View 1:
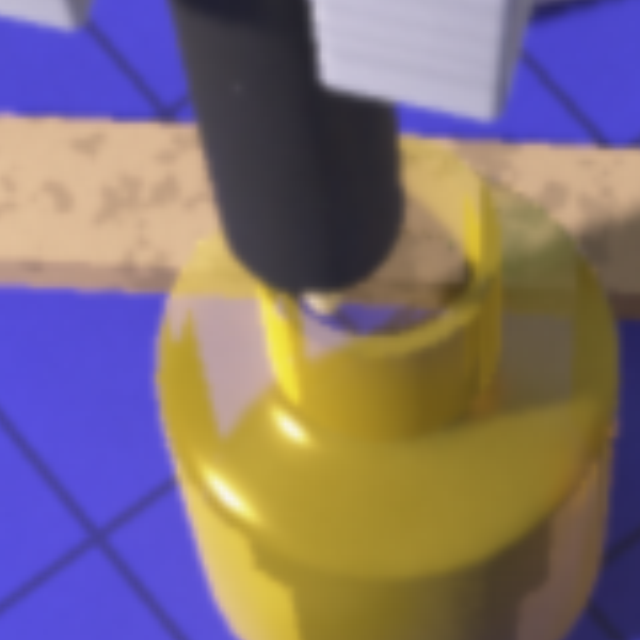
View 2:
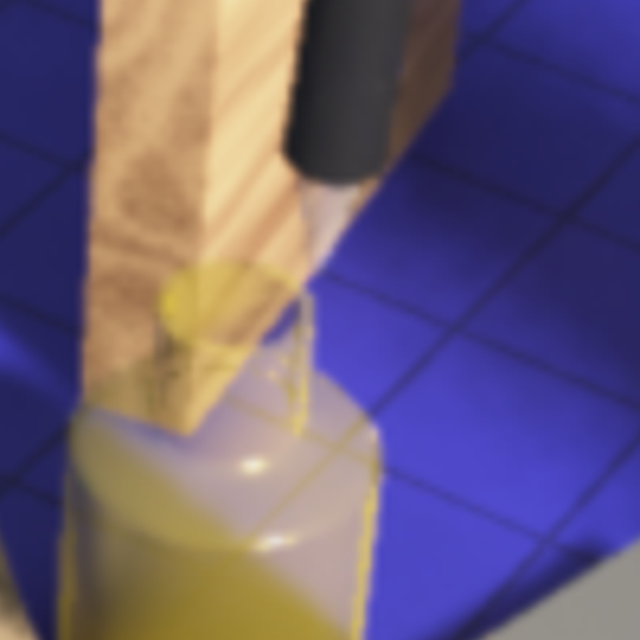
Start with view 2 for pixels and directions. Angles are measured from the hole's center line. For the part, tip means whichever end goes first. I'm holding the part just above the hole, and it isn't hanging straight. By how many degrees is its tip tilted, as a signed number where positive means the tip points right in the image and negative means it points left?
-3.1°

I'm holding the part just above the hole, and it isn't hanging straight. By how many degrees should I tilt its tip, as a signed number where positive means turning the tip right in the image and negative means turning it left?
3.1°

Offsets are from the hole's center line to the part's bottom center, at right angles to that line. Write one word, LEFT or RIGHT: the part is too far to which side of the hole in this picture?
RIGHT
